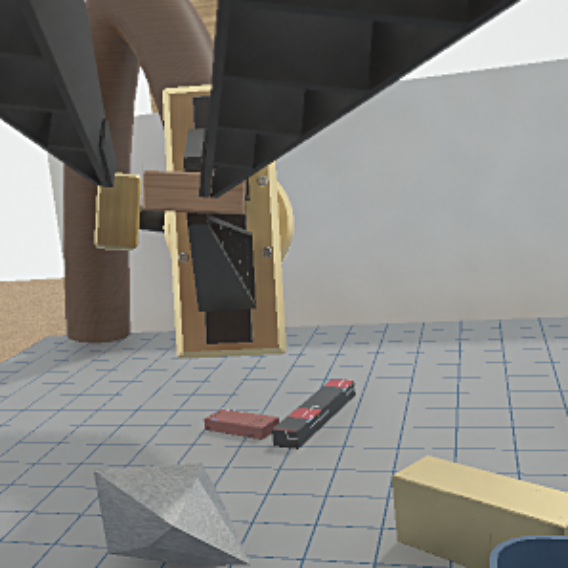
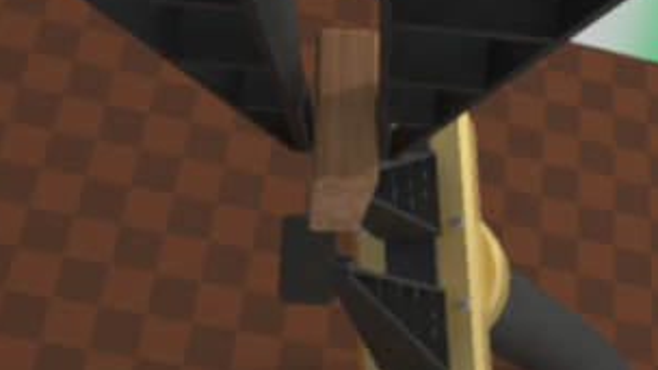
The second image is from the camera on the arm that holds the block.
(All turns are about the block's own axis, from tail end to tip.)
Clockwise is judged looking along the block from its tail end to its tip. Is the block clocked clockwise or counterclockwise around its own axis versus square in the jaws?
counterclockwise

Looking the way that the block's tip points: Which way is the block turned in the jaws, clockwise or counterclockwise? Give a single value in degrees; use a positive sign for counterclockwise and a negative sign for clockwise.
6

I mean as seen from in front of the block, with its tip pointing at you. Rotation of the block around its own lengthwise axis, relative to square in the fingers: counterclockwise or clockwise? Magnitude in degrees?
6 degrees clockwise

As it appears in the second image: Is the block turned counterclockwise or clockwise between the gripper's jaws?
counterclockwise
